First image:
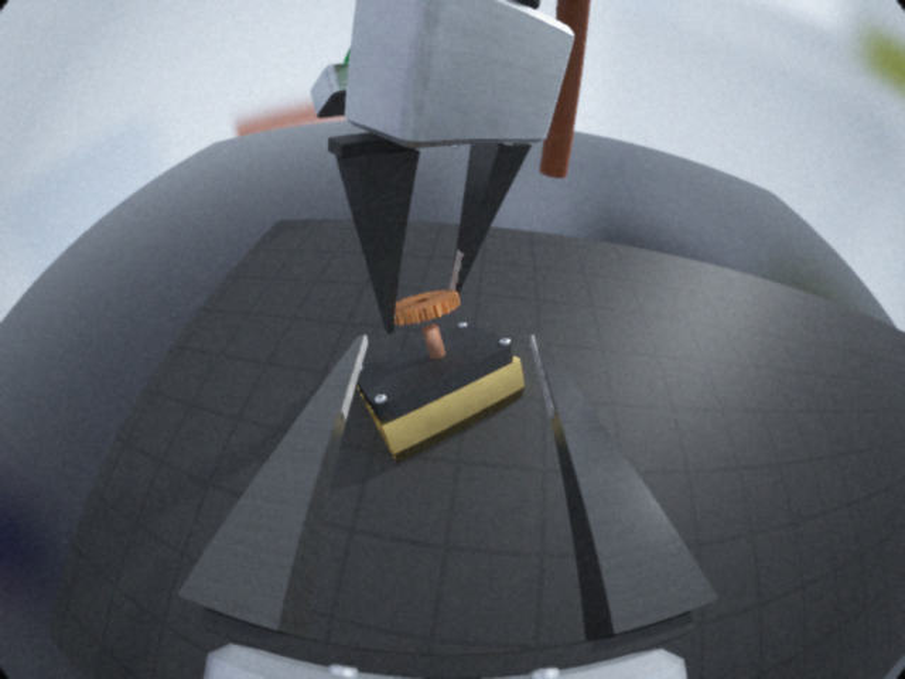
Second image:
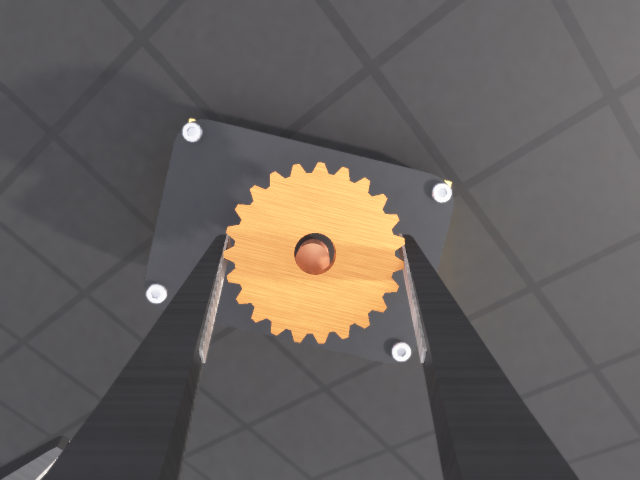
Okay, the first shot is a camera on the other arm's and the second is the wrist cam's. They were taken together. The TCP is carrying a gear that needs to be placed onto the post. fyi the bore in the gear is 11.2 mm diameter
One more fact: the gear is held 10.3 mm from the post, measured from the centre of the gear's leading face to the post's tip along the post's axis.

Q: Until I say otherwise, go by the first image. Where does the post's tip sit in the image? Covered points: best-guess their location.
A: (429, 327)

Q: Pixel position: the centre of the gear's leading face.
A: (423, 311)

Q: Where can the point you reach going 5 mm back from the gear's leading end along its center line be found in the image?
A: (421, 304)

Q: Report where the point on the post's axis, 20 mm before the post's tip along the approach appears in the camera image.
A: (421, 298)

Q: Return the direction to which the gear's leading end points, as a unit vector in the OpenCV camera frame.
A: [0.22, 0.92, 0.32]

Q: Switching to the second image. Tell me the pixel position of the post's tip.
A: (312, 260)

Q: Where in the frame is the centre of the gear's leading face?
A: (314, 251)

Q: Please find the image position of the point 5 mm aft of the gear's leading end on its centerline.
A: (314, 253)

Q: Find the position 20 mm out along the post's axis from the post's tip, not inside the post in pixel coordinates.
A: (311, 268)

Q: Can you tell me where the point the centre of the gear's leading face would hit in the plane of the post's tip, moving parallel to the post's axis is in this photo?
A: (314, 248)

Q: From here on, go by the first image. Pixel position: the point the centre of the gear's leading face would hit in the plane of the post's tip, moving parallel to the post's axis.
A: (427, 326)

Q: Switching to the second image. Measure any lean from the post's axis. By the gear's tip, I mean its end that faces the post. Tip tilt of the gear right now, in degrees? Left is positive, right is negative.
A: +2.2°

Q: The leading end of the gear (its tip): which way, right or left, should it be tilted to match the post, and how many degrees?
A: Right, 2.2°

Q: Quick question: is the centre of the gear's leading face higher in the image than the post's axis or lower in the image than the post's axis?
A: Higher

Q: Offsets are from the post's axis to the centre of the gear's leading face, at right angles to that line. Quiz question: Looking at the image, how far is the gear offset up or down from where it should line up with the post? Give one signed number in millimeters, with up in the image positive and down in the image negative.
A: +3.6 mm

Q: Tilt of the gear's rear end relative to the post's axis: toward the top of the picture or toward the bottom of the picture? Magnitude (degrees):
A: 0.9° up
